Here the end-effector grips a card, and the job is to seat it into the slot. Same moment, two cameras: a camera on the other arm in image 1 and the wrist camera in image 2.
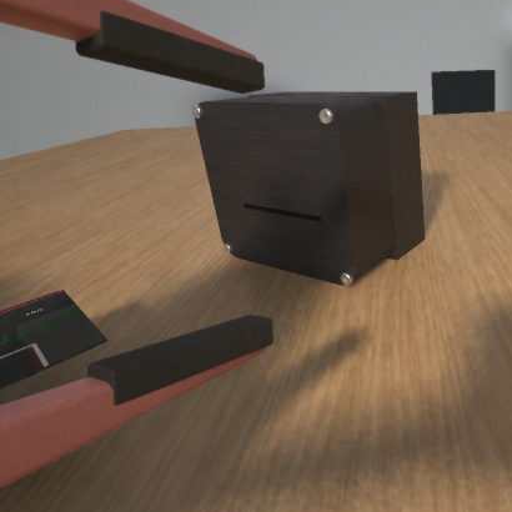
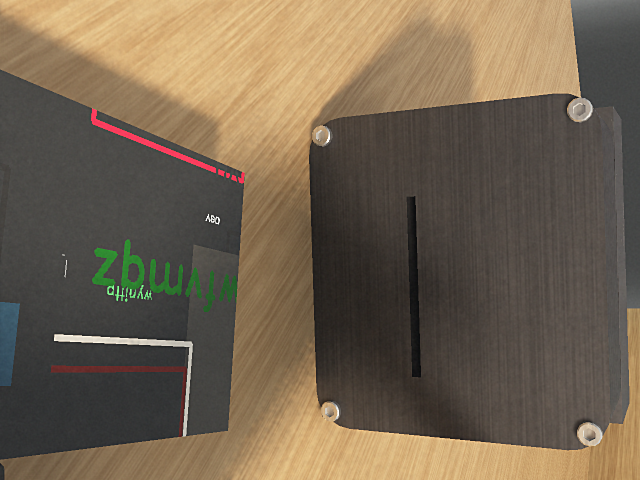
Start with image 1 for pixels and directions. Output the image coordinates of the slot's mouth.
(280, 212)

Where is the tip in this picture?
(83, 312)

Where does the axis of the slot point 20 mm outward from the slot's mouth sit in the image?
(247, 225)

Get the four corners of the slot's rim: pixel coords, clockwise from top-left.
(243, 203), (320, 216), (321, 222), (244, 208)

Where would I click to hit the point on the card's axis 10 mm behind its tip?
(45, 327)

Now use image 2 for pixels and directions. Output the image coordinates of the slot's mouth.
(413, 286)

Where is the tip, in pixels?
(235, 298)

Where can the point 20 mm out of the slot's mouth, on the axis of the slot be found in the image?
(390, 292)

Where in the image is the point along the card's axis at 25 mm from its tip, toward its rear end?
(157, 286)

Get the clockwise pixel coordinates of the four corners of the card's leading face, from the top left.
(241, 179), (244, 179), (229, 423), (225, 423)

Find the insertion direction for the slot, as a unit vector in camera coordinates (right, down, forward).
[0.45, -0.02, 0.89]

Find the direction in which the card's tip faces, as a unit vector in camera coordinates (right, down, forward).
[0.46, 0.15, 0.87]

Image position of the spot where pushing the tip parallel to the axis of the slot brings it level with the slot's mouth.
(386, 274)

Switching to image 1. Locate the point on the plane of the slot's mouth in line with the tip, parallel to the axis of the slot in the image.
(277, 227)

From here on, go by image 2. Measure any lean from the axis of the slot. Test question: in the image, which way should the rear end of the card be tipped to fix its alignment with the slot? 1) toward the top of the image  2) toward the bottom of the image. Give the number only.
2

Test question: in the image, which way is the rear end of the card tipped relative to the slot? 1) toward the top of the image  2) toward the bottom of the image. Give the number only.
1

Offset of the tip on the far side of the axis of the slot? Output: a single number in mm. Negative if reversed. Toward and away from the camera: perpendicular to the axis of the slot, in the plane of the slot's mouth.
8.2

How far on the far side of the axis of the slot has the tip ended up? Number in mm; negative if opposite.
8.2

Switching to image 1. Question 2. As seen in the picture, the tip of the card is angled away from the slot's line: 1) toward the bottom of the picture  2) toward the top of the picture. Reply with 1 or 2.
1

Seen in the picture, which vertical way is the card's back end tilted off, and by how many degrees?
Up, 3°
